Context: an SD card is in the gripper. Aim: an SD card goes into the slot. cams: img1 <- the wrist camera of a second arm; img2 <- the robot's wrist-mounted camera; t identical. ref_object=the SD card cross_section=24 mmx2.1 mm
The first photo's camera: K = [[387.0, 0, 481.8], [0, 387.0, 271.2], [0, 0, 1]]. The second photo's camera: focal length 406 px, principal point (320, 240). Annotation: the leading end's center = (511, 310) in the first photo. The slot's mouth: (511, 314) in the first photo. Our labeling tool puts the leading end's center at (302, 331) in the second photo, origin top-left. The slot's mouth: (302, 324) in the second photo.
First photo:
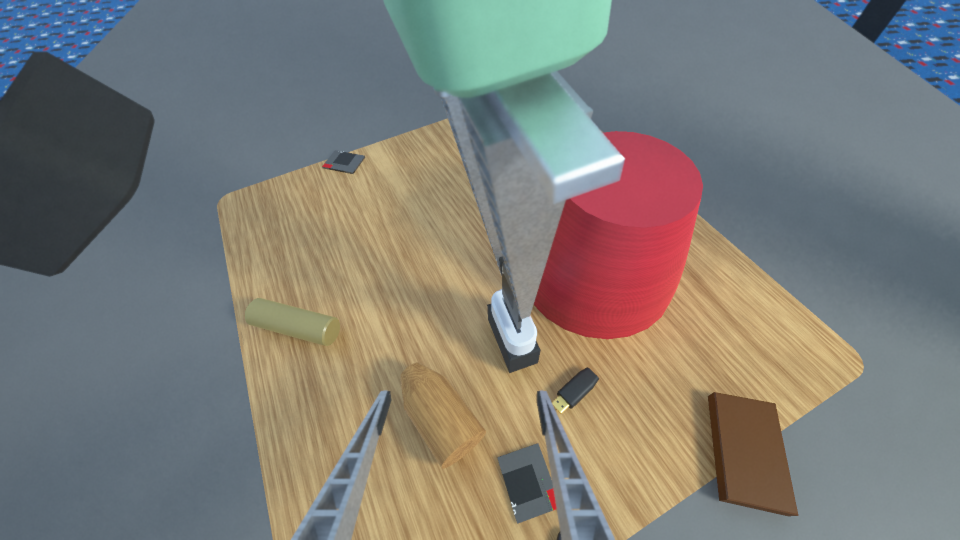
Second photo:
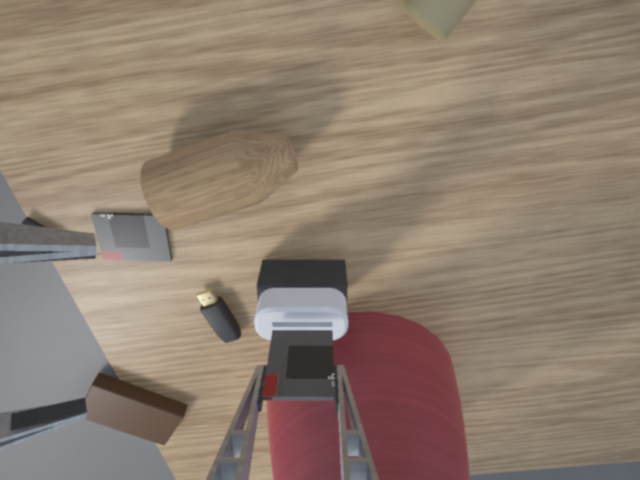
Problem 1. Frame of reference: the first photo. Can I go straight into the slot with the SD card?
Yes. It's lined up and straight, so guide it straight in.
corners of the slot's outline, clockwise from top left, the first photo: (501, 297), (505, 296), (521, 332), (517, 333)
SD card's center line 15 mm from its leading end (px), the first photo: (511, 297)
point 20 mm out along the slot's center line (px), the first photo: (512, 296)
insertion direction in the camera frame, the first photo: [0.04, 0.56, 0.82]
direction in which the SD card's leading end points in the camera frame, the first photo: [0.04, 0.56, 0.83]
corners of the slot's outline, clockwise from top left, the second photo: (272, 322), (332, 322), (332, 326), (272, 326)
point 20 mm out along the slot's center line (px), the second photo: (300, 361)
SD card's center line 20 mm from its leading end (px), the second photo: (300, 370)
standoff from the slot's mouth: 4.1 mm
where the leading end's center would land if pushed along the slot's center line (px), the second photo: (302, 324)
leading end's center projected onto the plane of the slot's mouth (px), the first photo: (511, 314)
